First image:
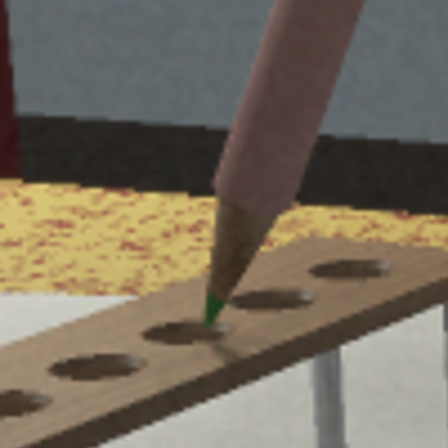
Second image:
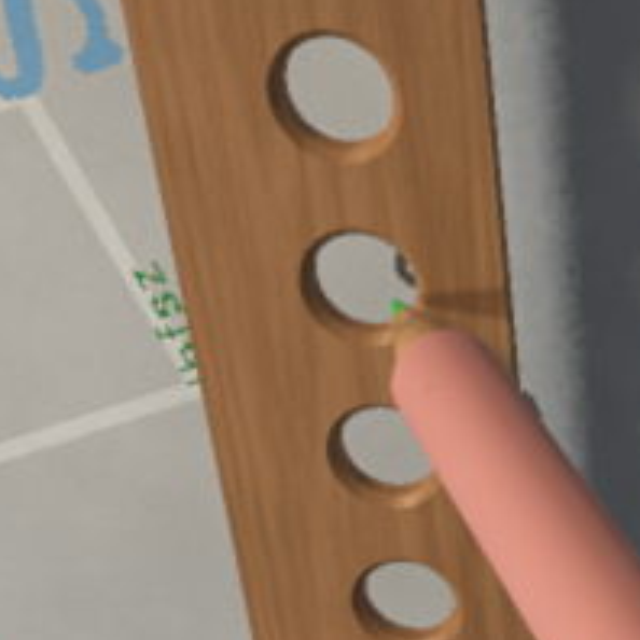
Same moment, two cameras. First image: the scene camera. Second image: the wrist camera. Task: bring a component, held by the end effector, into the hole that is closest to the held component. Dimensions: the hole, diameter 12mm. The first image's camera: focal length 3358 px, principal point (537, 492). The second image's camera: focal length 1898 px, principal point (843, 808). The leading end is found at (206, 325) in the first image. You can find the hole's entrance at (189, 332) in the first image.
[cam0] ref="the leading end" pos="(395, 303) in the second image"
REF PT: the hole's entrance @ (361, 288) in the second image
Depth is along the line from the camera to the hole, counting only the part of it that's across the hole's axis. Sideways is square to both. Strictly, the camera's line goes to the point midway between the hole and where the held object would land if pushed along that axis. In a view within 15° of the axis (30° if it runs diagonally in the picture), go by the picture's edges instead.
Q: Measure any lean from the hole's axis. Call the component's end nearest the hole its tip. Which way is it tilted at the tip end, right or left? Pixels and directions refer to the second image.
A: left

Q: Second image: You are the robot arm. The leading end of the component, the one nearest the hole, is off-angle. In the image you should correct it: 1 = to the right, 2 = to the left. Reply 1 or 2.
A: 1

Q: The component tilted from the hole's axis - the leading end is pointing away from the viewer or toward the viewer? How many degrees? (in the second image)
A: 14° away

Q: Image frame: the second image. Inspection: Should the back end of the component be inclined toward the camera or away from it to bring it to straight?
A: The back end should be inclined 14° away from the camera.
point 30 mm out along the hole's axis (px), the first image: (175, 128)
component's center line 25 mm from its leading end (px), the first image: (259, 176)
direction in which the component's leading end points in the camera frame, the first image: [-0.34, 0.82, 0.45]
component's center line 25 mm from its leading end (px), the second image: (453, 393)
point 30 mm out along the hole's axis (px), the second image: (301, 411)
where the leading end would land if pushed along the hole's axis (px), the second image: (397, 298)
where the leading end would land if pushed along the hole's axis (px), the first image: (207, 336)
